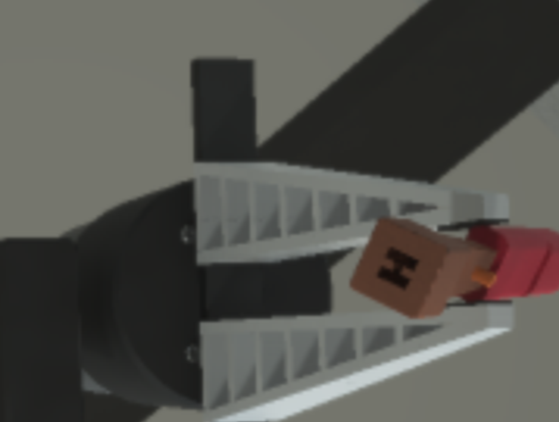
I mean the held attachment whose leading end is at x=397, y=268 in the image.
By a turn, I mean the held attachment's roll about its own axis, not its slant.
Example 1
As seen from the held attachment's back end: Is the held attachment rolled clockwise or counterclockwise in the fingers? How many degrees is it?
Counterclockwise, 29°

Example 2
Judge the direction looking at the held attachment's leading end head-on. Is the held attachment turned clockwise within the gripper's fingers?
Yes

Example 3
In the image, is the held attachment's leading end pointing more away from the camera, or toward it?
Toward

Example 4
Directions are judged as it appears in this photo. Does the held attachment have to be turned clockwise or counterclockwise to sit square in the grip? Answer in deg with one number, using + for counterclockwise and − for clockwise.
29
